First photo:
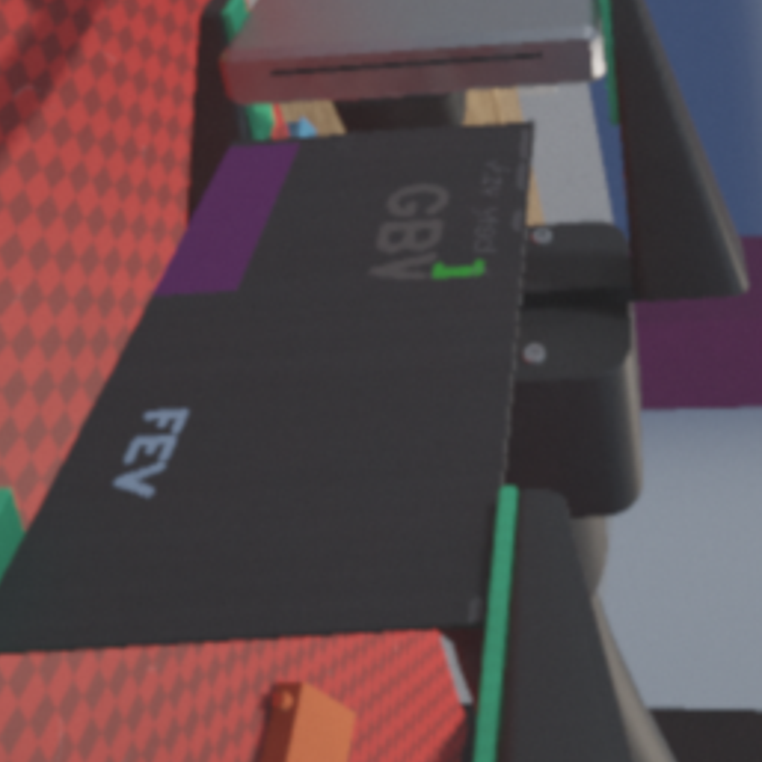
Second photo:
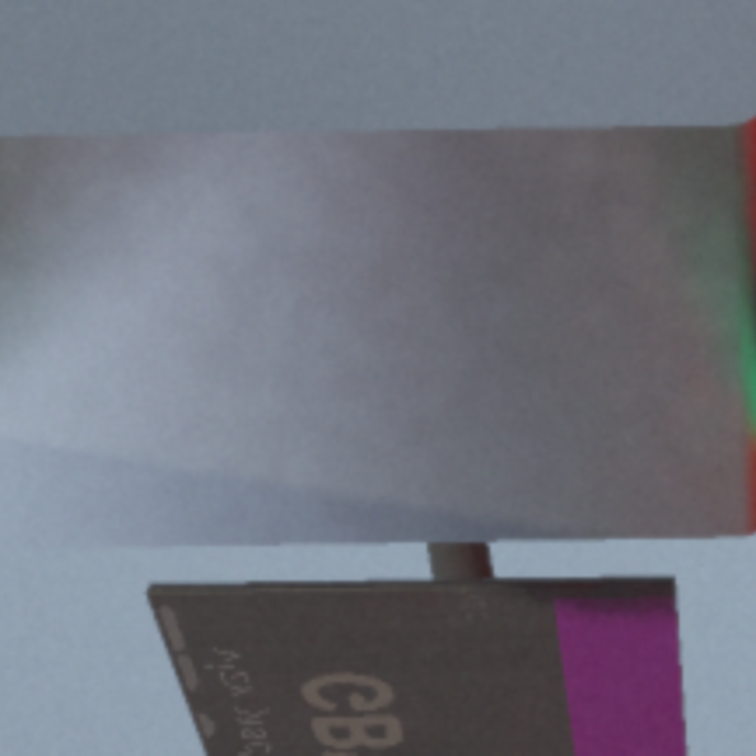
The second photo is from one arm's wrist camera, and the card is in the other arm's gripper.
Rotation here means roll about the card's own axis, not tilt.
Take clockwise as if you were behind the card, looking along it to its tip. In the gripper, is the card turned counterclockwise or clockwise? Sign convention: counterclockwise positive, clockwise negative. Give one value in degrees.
4.5
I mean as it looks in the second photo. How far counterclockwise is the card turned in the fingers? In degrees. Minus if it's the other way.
-4.5
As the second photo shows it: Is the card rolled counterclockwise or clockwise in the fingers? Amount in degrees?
4.5 deg clockwise
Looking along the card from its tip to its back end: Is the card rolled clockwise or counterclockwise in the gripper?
clockwise
